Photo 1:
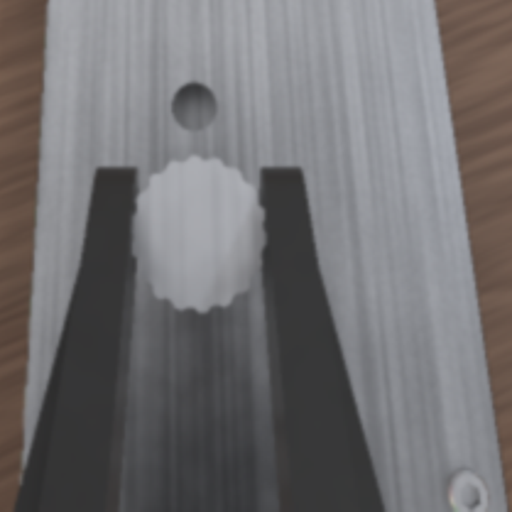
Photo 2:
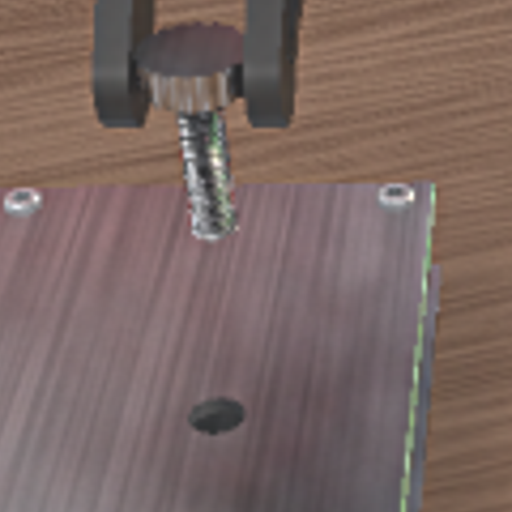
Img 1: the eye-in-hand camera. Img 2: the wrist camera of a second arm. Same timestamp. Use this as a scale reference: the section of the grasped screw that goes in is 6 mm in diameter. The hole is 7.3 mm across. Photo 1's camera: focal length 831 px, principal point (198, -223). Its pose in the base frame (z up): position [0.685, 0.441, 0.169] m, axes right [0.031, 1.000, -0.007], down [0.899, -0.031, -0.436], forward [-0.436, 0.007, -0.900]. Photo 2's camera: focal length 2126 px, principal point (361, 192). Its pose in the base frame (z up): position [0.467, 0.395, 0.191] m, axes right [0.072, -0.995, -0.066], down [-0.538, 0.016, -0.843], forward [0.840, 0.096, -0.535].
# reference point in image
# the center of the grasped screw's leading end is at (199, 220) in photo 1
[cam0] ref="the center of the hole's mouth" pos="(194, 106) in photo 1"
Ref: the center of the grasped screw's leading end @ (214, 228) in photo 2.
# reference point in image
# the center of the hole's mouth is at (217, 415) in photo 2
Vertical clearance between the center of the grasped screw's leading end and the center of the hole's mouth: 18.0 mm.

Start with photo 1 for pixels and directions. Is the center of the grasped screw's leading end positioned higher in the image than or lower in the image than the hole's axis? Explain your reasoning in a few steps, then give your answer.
Tip at (199, 220), hole at (194, 106)
Gap along the axis ≈ 18.0 mm
Pushed straight in, it lands at (200, 215)
Its miss has a component of 108.7 px down in the image
Scale that way ≈ 7.06 px/mm
Offset = 108.7 / 7.06 = 15.4 mm
So: Lower
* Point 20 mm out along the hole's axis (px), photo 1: (192, 94)
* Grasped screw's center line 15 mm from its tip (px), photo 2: (202, 126)
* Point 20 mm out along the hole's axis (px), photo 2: (200, 284)
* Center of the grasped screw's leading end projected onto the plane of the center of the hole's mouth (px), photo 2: (228, 342)

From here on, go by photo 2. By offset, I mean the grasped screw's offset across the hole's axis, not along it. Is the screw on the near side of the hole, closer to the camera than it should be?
No

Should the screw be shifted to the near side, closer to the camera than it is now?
Yes
